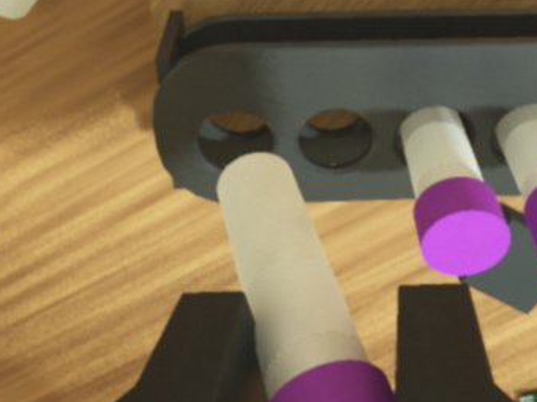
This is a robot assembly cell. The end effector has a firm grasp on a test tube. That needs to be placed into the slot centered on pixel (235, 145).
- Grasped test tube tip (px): (254, 181)
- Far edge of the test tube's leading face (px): (252, 208)
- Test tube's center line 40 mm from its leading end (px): (311, 356)
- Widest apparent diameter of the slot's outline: 77 px
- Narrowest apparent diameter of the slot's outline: 60 px
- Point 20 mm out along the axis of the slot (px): (229, 207)
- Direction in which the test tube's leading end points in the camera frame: [-0.29, -0.47, 0.83]
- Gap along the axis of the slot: 24.6 mm
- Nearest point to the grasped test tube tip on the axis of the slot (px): (228, 224)
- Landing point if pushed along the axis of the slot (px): (258, 106)
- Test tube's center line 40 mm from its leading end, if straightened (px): (244, 374)

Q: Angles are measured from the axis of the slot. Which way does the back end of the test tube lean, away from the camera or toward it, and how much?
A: Toward the camera, 4.1 degrees.

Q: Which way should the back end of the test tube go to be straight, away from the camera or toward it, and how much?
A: Away from the camera, 4.1 degrees.

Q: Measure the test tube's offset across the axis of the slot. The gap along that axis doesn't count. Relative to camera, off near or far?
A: Near

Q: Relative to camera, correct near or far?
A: Far

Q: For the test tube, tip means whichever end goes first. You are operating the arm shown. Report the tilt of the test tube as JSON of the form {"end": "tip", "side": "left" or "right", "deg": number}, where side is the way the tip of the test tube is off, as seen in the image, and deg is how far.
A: {"end": "tip", "side": "left", "deg": 12.8}

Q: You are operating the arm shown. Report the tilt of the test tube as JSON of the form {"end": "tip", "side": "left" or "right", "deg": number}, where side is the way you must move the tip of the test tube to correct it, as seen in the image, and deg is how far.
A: {"end": "tip", "side": "right", "deg": 12.8}
